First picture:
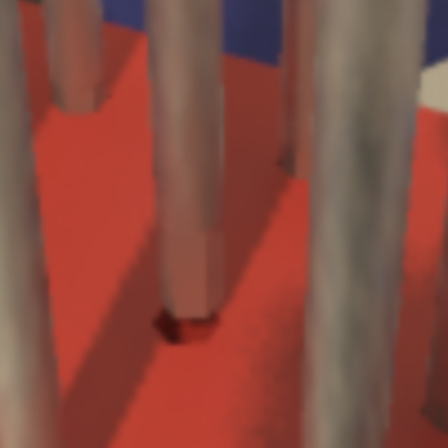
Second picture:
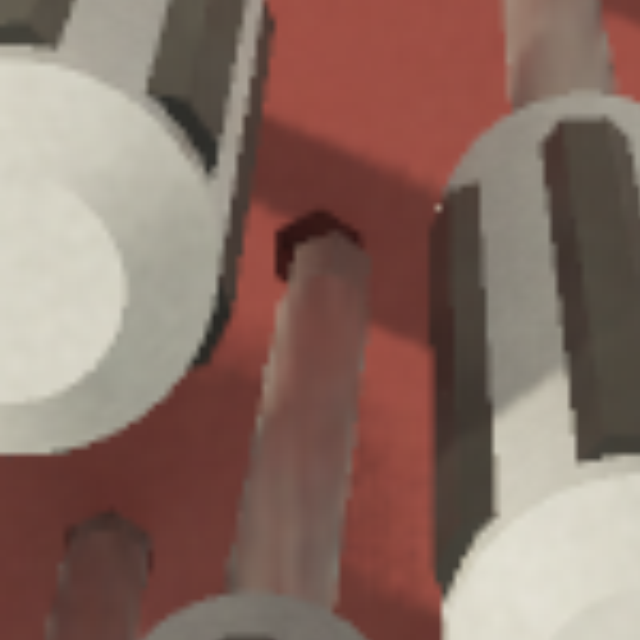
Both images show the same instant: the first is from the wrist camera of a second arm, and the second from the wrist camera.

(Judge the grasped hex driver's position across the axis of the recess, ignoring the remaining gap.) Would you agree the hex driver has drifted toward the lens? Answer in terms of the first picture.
No

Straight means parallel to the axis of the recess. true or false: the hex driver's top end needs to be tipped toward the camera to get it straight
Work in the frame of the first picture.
false
